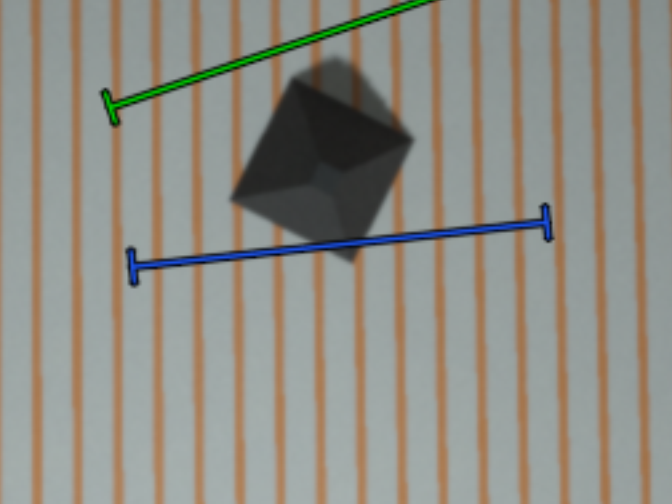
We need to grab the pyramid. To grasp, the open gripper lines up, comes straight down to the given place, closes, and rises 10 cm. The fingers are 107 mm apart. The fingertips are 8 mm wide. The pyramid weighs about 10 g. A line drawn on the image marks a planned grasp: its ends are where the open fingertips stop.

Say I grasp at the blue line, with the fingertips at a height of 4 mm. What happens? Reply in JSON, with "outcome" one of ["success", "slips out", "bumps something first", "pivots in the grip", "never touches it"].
{"outcome": "slips out"}
